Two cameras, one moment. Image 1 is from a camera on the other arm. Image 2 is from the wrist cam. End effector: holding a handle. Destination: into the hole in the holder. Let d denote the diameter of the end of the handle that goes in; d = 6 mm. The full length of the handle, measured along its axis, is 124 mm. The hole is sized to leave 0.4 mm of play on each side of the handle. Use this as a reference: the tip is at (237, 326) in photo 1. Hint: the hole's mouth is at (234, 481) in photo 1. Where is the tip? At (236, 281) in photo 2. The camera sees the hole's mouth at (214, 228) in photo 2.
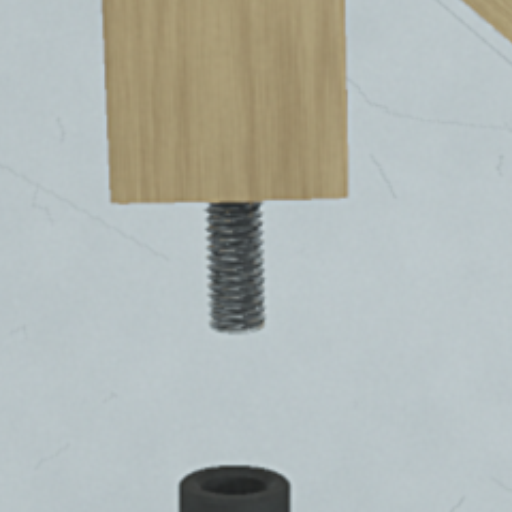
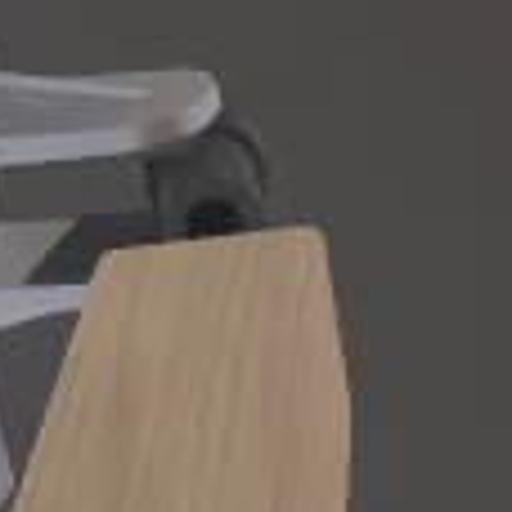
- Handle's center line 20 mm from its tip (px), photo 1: (231, 128)
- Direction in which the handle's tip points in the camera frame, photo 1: [0.03, 0.99, 0.13]
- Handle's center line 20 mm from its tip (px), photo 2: (221, 364)
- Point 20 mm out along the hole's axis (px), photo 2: (226, 300)
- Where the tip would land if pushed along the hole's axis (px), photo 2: (227, 227)
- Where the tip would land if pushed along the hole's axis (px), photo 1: (237, 476)

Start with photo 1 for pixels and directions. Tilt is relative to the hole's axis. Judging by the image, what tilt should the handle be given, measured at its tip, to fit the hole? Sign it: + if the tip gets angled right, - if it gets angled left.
-2°

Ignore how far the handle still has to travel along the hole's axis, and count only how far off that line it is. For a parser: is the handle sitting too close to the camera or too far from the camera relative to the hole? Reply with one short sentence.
It is too far from the camera.

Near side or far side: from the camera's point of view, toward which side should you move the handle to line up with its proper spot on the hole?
Near side

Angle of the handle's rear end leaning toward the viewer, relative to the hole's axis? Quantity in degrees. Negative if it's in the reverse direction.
8

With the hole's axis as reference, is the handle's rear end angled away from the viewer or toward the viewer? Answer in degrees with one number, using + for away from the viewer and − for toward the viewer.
-8
